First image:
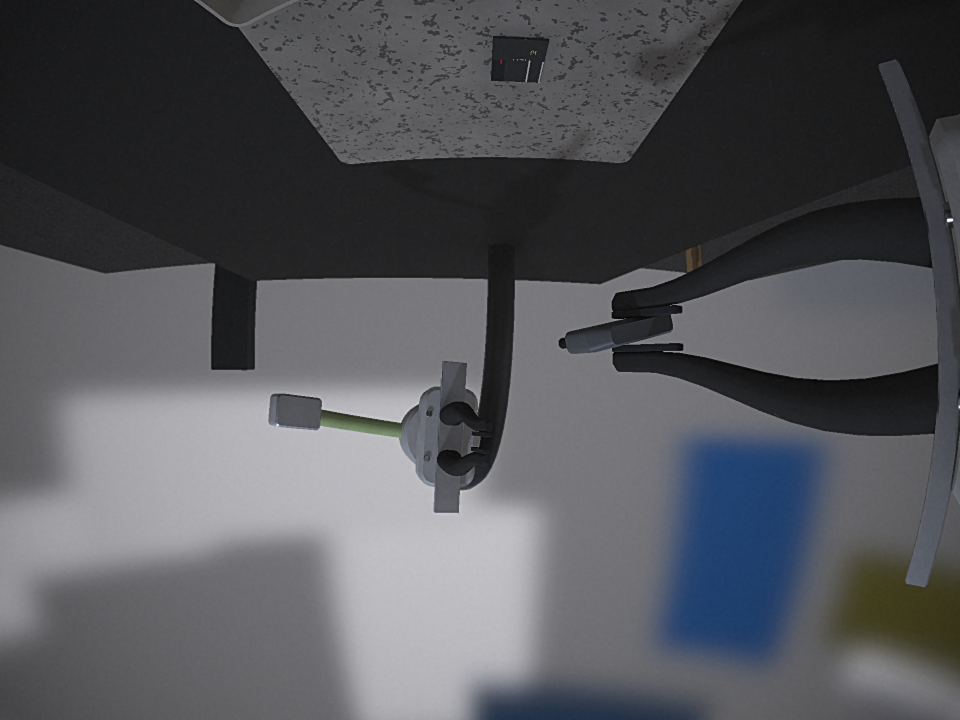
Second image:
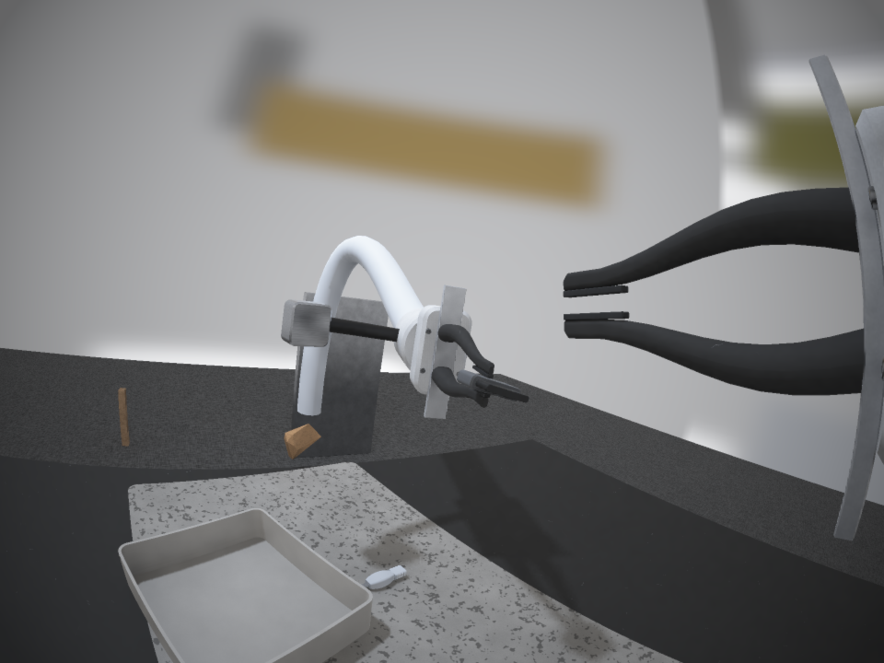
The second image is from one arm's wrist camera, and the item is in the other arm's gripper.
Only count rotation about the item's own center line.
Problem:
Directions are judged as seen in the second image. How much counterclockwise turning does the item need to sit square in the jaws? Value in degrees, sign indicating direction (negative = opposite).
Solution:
12.8

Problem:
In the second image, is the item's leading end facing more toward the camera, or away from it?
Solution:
Toward

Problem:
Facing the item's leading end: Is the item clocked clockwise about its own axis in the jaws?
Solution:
Yes
